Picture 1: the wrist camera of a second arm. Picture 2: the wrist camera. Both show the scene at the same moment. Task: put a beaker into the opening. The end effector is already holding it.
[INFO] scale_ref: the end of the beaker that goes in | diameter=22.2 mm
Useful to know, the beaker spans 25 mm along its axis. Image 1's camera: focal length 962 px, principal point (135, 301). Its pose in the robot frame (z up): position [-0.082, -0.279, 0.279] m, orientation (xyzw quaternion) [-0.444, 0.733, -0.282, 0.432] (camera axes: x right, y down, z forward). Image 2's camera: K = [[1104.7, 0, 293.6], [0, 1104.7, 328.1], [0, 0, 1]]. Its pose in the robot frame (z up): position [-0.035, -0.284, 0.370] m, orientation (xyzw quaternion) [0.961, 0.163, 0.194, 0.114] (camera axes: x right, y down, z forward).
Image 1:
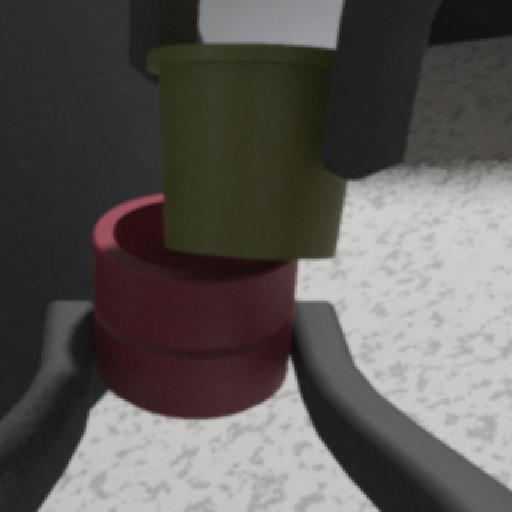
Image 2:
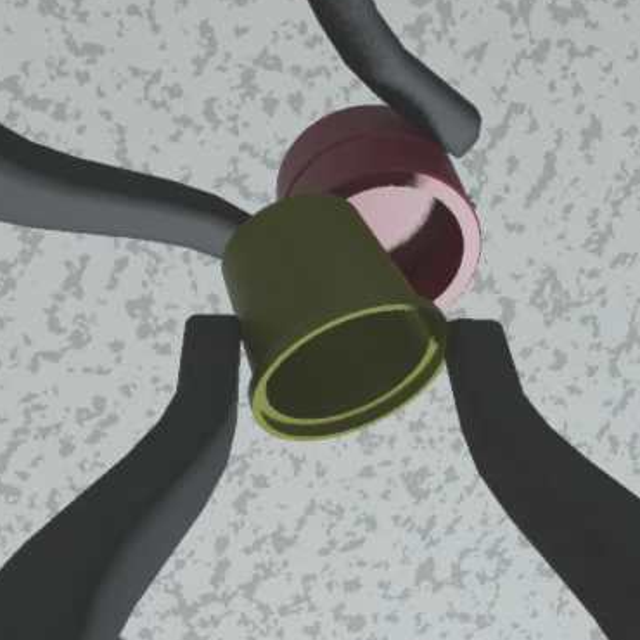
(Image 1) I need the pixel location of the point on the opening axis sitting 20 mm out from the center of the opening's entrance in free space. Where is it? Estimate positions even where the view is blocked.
(201, 99)
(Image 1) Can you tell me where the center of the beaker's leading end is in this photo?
(249, 251)
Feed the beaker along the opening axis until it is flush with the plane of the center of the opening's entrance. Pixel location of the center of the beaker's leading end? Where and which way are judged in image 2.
(289, 233)
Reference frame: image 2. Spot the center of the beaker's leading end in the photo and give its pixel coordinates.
(292, 248)
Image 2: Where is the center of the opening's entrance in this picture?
(386, 256)
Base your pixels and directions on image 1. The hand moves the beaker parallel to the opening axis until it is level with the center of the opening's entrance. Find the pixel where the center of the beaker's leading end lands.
(247, 279)
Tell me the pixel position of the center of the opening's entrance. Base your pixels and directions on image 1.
(196, 232)
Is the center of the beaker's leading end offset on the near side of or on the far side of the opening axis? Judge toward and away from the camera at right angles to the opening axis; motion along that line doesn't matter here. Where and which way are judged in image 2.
Near side
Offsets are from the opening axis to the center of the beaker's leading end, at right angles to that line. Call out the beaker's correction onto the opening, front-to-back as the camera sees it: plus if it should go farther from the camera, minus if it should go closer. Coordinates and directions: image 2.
+8.5 mm
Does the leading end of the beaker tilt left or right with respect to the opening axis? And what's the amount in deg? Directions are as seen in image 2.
Left, 10.3 deg
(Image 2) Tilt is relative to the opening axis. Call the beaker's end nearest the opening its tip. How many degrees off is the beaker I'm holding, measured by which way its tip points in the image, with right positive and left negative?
-10.3°
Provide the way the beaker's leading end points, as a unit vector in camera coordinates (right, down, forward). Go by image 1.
[-0.05, 0.99, 0.13]
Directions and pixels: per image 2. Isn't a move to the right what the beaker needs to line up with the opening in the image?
Yes
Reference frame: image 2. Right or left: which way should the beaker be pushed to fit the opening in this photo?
It should be pushed to the right.
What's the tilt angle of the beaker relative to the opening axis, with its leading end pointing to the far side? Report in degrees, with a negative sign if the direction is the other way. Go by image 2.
-19.4
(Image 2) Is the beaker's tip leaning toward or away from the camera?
It's leaning toward the camera.
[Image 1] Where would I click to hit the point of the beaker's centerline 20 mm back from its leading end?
(259, 95)
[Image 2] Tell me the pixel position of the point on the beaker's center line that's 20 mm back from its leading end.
(342, 351)
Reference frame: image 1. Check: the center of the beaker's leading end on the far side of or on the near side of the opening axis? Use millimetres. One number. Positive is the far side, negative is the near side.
-14.1
